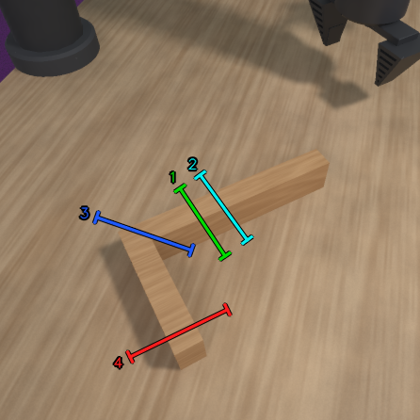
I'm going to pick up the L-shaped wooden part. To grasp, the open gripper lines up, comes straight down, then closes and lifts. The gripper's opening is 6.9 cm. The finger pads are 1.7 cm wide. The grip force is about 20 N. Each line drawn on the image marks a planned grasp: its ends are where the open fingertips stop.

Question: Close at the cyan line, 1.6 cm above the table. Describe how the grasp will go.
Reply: It's held firmly, and lifts cleanly.
